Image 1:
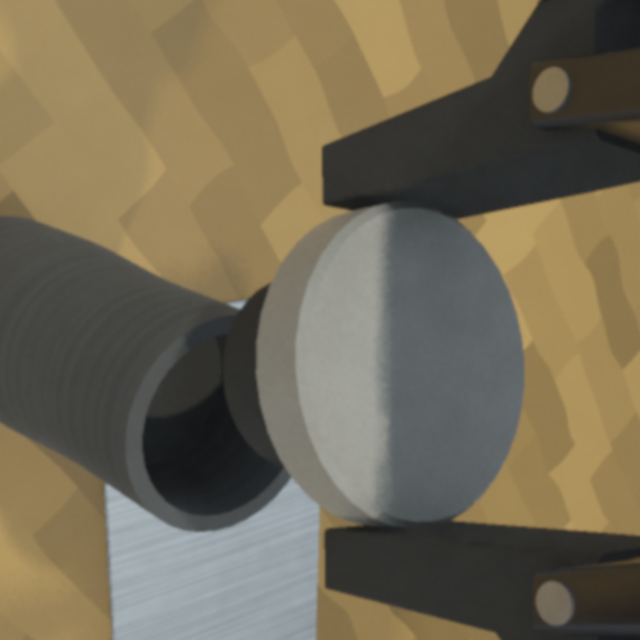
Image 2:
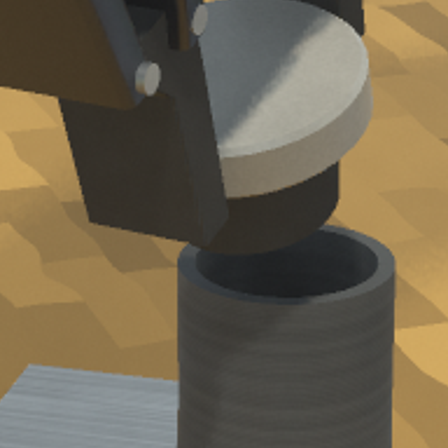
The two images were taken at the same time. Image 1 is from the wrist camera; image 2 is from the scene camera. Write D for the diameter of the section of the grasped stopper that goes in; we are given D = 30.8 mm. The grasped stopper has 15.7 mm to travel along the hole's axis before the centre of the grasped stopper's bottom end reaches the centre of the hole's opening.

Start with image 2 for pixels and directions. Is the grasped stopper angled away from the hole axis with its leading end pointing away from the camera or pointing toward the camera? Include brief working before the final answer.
If it were straight, the grasped stopper would be seen about 69° from end-on
It's seen about 53° from end-on
Its tail end leans 69 - 53 = 16° toward the camera, so its leading end points away from the camera
Answer: Away
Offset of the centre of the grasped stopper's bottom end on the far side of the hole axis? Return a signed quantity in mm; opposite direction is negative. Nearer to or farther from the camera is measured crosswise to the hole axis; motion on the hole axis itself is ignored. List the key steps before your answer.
Image 2: leading end at (252, 199), hole at (286, 261)
Image 1: leading end at (302, 374), hole at (227, 425)
Let g be the gap along the axis, d the offset away from image 2's camera, and s the offset to the right in image 2
s ≈ -5.7 mm
In image 2 it looks 10.0 mm out along the axis: 0.92 g + 0.38 d = 10.0
In image 1 it looks -12.0 mm across the axis (down is positive): 0.66 d + 0.75 s = -12.0
Solving: g = 15.7 mm, d = -11.7 mm
Answer: -11.7
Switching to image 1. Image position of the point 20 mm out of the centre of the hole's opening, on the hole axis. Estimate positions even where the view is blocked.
(303, 465)
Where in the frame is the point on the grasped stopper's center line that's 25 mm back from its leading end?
(423, 365)
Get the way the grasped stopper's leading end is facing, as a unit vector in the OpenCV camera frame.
[-0.70, 0.01, 0.72]
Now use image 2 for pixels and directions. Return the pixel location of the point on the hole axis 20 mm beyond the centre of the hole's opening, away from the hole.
(287, 149)
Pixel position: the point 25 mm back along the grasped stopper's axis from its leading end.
(232, 73)
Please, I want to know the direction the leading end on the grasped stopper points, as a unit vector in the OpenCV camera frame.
[0.15, 0.78, 0.61]
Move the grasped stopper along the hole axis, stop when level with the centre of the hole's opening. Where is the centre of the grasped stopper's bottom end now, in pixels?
(251, 288)
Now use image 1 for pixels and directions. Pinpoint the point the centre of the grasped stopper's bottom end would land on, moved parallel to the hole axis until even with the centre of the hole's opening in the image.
(241, 348)
